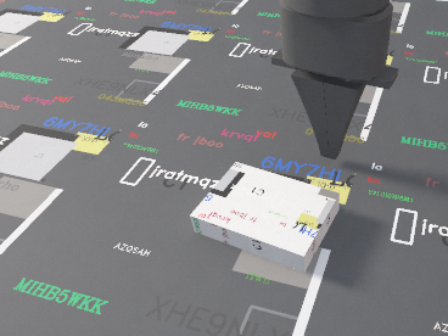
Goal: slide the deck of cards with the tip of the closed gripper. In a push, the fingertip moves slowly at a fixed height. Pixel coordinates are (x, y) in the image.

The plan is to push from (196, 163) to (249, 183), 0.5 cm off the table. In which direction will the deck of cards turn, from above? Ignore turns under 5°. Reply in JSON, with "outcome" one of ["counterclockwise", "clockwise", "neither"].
{"outcome": "clockwise"}
